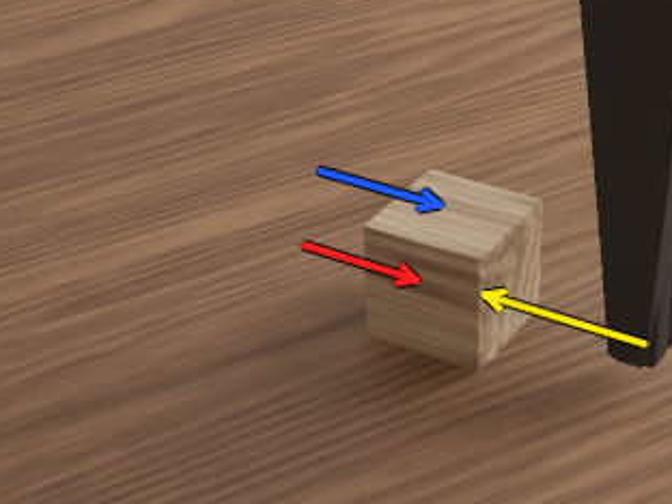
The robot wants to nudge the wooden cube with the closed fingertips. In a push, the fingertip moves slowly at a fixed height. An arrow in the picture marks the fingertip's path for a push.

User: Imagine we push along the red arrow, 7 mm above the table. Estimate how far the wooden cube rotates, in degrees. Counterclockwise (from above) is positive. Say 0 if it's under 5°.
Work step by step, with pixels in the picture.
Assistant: The push goes from (304, 245) to (416, 279).
In the picture, it goes mostly right.
The center of mass is at (454, 267). Projected to the push's height, it's at (454, 290).
The push's line passes through the center of mass.
Pushing right, through the center of mass, slides it with almost no turn.
Answer: 0
